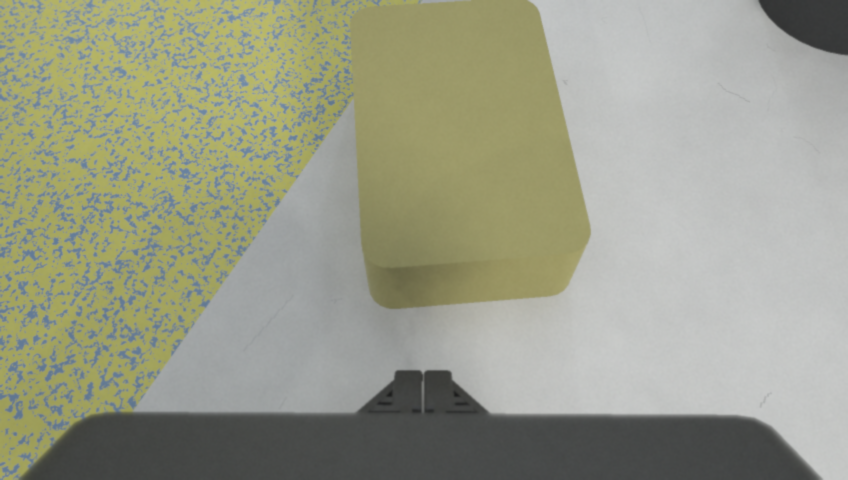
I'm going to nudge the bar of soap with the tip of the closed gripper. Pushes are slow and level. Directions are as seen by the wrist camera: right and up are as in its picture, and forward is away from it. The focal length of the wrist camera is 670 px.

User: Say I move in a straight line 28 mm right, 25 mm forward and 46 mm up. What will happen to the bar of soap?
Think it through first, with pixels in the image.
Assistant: The push goes from [423, 386] to [528, 189].
In the image, it goes mostly up.
The center of mass is at [457, 145].
The push's line passes right of the center of mass.
Pushing up, right of the center of mass, turns it counterclockwise.
Answer: It slides, and turns counterclockwise by about 20° (seen from above).

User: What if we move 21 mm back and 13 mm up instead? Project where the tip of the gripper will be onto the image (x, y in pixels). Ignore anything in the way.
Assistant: [423, 345]

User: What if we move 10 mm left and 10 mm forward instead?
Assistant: [379, 377]
